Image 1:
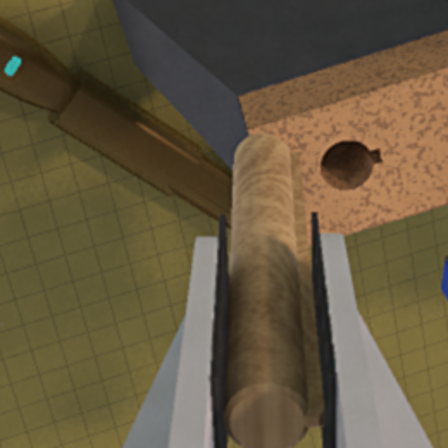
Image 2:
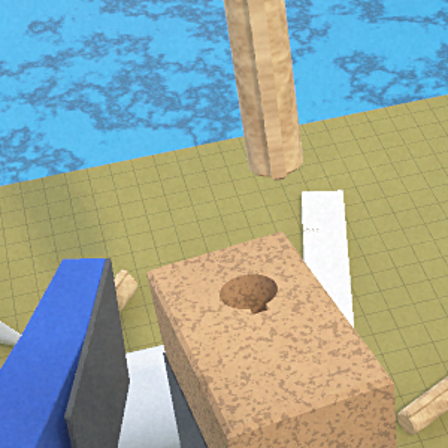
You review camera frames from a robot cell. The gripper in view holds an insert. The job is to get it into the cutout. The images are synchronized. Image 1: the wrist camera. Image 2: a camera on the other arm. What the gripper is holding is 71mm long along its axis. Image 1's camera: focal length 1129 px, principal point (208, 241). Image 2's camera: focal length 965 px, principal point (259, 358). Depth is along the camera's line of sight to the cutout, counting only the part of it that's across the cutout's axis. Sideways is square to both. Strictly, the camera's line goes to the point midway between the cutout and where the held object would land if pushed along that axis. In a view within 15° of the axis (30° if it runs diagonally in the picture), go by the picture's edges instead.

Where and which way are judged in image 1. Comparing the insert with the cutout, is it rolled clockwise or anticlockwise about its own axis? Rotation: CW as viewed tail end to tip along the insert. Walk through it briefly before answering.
Across its tip, its midline runs from (233, 159) to (291, 157)
Matched to the cutout, that would run from (234, 165) to (290, 150)
So it's rolled about 14° clockwise
Answer: Clockwise
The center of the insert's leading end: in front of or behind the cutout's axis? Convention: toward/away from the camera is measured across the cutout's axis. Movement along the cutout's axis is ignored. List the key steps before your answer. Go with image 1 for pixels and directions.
Image 1: tip at (262, 158), cutout at (347, 165)
Image 2: tip at (276, 167), cutout at (248, 291)
Let g be the gap along the axis, d the offset away from image 1's camera, and s the offset to the right in image 1
s ≈ -12.7 mm
In image 1 it looks -6.6 mm out along the axis: 0.42 g + 0.91 d + 0.07 s = -6.6
In image 2 it looks 19.3 mm out along the axis: 0.81 g - 0.18 d - 0.55 s = 19.3
Solving: g = 12.5 mm, d = -12.1 mm
Answer: In front
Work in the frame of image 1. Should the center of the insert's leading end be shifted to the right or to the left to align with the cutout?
Right
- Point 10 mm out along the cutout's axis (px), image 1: (357, 188)
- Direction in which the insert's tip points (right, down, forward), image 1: [0.04, -0.45, 0.89]
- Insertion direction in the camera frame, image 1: [-0.06, -0.44, 0.90]
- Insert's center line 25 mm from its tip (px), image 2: (255, 11)
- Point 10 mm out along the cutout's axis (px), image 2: (240, 238)
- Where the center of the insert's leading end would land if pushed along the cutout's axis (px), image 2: (284, 231)
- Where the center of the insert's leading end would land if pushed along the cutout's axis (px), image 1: (254, 130)
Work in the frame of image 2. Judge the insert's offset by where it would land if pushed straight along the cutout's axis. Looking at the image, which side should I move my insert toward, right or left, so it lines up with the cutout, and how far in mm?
Left, 7.1 mm
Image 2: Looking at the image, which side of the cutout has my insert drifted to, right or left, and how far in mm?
Right, 7.1 mm
